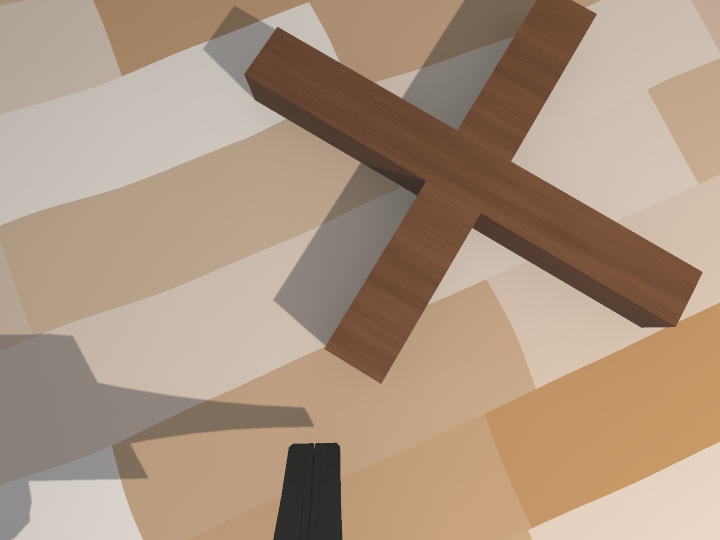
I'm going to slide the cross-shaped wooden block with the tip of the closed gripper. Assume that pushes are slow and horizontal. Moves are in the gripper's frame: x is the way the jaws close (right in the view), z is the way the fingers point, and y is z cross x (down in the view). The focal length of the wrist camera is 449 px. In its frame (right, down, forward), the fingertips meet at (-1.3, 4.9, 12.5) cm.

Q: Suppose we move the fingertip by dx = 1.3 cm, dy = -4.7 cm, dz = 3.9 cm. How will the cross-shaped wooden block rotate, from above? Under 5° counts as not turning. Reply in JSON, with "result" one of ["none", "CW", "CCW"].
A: {"result": "CW"}

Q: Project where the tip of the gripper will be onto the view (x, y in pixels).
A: (358, 232)

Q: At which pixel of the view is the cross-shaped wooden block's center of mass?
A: (462, 179)
